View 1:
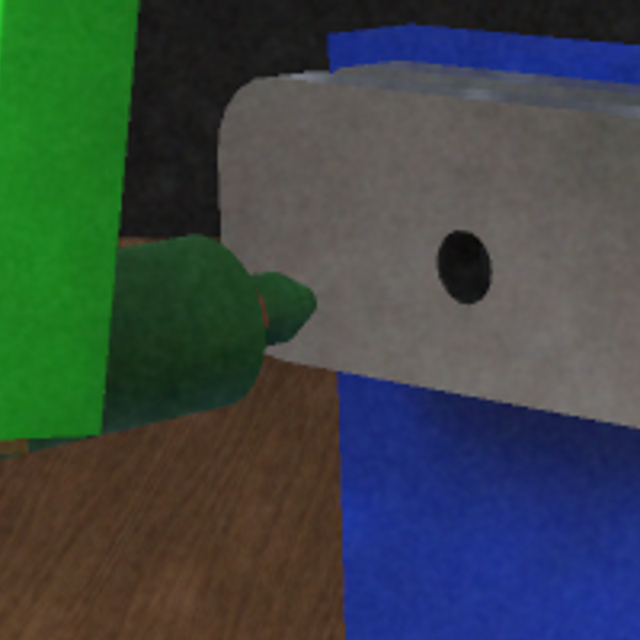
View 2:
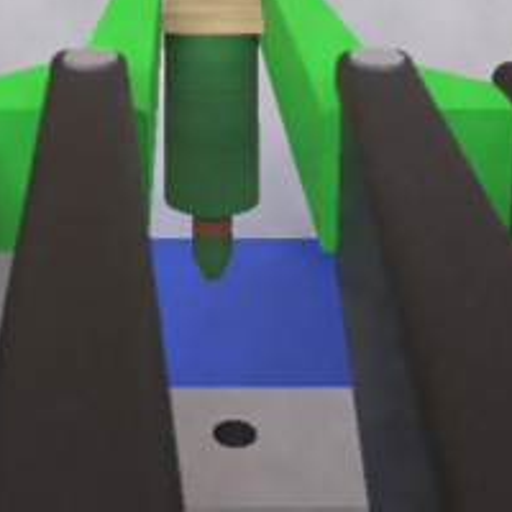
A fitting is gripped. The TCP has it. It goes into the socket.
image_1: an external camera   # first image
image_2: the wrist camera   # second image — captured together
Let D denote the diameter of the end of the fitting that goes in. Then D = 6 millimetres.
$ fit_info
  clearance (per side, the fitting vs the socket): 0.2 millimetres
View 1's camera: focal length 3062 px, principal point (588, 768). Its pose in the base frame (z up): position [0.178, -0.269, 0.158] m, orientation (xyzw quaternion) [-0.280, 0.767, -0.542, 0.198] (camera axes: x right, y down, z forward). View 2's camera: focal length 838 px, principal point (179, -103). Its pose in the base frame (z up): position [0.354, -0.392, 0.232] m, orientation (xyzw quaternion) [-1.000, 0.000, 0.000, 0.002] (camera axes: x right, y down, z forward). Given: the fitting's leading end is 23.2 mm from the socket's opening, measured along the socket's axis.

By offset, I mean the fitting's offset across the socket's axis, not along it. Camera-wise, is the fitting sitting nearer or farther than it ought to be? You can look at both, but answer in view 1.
nearer

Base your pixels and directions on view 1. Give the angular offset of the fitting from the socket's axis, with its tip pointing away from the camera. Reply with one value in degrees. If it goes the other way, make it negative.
0
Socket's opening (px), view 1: (464, 267)
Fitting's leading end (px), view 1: (305, 301)
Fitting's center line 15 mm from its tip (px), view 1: (171, 328)
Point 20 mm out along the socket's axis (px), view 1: (305, 300)
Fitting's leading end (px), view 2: (212, 277)
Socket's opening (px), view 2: (234, 433)
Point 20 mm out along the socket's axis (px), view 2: (234, 297)
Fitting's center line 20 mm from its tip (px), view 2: (211, 140)
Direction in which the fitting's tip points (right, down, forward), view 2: [0.00, 1.00, 0.00]
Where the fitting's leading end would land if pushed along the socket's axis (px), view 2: (212, 437)
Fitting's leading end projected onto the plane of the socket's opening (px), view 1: (492, 262)
